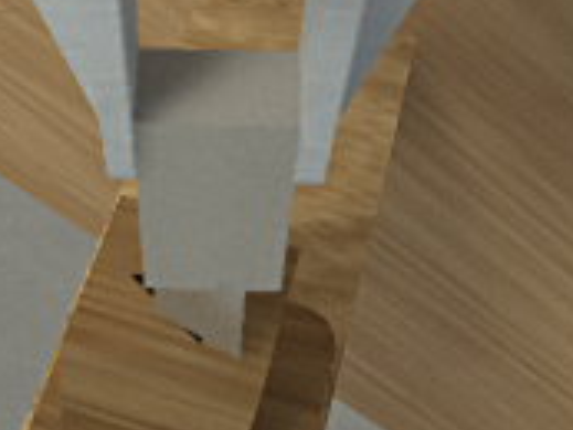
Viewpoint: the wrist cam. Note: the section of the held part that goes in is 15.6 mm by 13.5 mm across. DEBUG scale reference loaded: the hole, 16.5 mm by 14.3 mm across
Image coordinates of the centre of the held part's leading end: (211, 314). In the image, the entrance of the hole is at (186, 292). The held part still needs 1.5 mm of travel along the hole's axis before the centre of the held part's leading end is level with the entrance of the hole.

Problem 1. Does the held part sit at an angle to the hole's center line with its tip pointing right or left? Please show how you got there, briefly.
Tip at (211, 314)
50 mm back along its center line: (216, 125)
If it were straight, that would be at (256, 118)
The difference has a component of 37.7 px left
At about 8.17 px/mm, that's 37.7 / 8.17 = 4.6 mm
Its rear end leans asin(4.6 / 50) = 5° that way, so its tip points right
Final answer: Right

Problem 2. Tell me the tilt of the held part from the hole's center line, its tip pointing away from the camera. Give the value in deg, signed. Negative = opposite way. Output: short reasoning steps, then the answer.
Tip at (211, 314)
50 mm back along its center line: (216, 125)
If it were straight, that would be at (256, 118)
The difference has a component of 13.9 px closer to the camera
At about 6.33 px/mm, that's 13.9 / 6.33 = 2.2 mm
Its rear end leans asin(2.2 / 50) = 3° that way, so its tip points farther from the camera
Final answer: 3

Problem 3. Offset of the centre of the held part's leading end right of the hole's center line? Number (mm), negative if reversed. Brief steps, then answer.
Tip at (211, 314), hole at (186, 292)
Gap along the axis ≈ 1.5 mm
Pushed straight in, it lands at (210, 318)
Its miss has a component of 29.1 px right
Scale that way ≈ 6.22 px/mm
Offset = 29.1 / 6.22 = 4.7 mm
Final answer: 4.7

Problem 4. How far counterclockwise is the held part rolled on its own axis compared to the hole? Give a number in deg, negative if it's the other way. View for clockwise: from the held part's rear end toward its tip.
14

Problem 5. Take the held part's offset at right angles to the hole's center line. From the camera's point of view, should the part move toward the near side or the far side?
Toward the far side.

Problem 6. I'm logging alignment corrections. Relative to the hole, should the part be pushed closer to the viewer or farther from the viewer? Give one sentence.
It should be pushed farther from the viewer.

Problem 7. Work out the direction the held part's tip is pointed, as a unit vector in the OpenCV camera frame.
[0.00, 0.57, 0.82]

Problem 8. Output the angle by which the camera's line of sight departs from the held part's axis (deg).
27°

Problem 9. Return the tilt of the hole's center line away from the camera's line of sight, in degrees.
30°
